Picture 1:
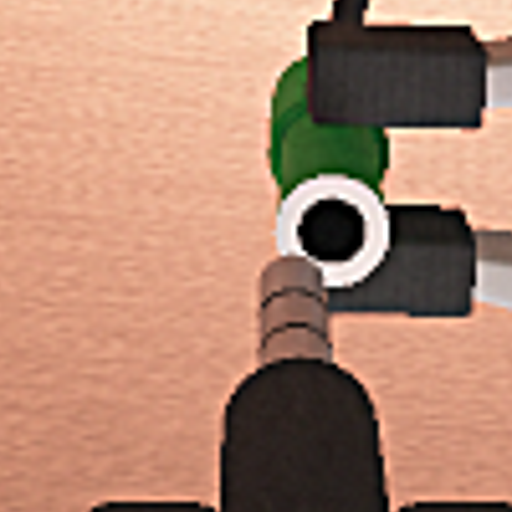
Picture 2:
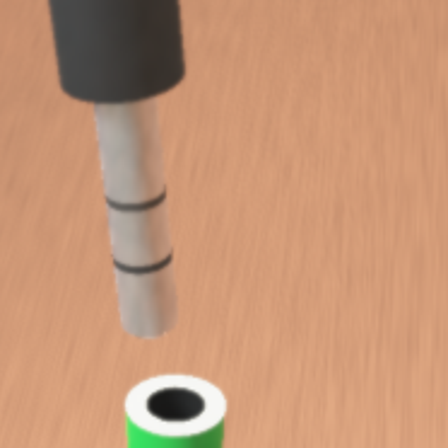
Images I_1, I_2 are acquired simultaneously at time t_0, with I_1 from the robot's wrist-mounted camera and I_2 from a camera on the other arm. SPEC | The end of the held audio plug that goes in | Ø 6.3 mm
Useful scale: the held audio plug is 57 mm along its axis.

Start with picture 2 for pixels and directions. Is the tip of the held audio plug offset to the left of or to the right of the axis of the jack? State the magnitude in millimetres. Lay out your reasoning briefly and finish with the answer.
Tip at (150, 327), jack at (175, 404)
Gap along the axis ≈ 7.6 mm
Pushed straight in, it lands at (150, 384)
Its miss has a component of 25.2 px to the left
Scale that way ≈ 8.9 px/mm
Offset = 25.2 / 8.9 = 2.8 mm
Answer: 2.8 mm left
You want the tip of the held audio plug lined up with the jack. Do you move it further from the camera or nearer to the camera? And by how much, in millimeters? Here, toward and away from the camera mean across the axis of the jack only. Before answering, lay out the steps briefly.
Picture 2: tip at (150, 327), jack at (175, 404)
Picture 1: tip at (291, 282), jack at (332, 231)
Let g be the gap along the axis, d the offset away from picture 2's camera, and s the offset to the right in picture 2
s ≈ -2.8 mm
In picture 2 it looks 8.4 mm out along the axis: 0.81 g + 0.59 d + 0.01 s = 8.4
In picture 1 it looks -4.0 mm across the axis (right is positive): -1.0 d + 0.07 s = -4.0
Solving: g = 7.6 mm, d = 3.8 mm
Answer: 3.8 mm nearer
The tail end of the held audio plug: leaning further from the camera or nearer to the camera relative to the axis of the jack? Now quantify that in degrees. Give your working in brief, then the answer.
If it were straight, the held audio plug would be seen about 57° from end-on
It's seen about 55° from end-on
Its tail end leans 57 - 55 = 2° nearer to the camera, so its tip points further from the camera
Answer: 2° nearer
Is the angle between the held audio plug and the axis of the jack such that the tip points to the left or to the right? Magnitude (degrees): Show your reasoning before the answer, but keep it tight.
Tip at (150, 327)
30 mm back along its center line: (122, 76)
If it were straight, that would be at (150, 71)
The difference has a component of 28.3 px to the left
At about 10.13 px/mm, that's 28.3 / 10.13 = 2.8 mm
Its tail end leans asin(2.8 / 30) = 5° that way, so its tip points to the right
Answer: 5° right
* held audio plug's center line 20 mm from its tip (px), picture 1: (296, 374)
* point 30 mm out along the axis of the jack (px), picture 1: (336, 331)
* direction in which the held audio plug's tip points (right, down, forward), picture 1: [-0.03, -0.28, 0.96]
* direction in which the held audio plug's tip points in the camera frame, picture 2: [0.09, 0.84, 0.54]
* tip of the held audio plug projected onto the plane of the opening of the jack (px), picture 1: (292, 258)
